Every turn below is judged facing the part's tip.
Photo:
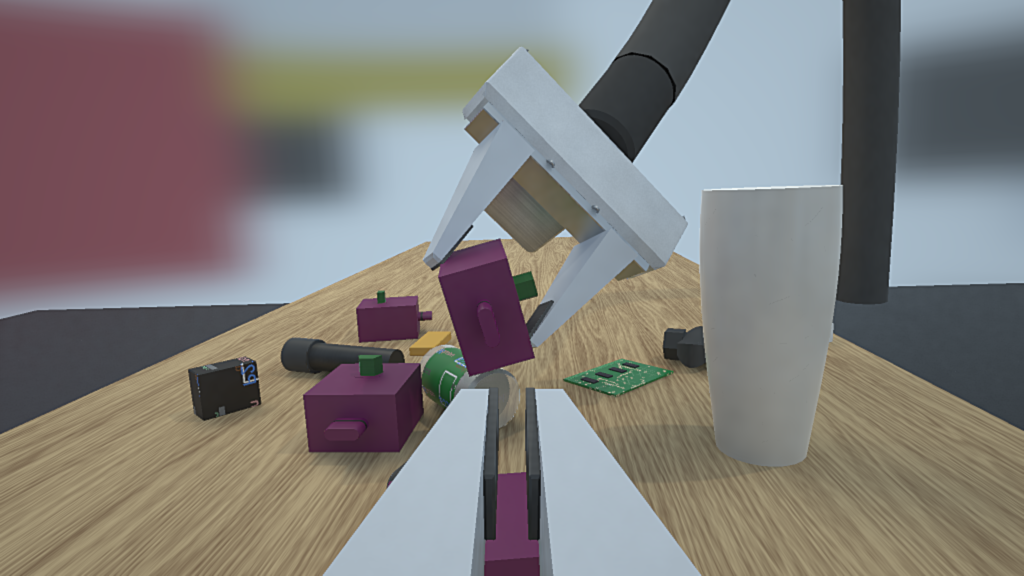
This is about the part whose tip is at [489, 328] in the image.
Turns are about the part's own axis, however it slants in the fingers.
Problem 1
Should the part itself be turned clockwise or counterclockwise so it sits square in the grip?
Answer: Counterclockwise

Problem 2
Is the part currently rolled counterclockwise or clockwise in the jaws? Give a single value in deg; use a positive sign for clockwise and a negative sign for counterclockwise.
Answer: 31
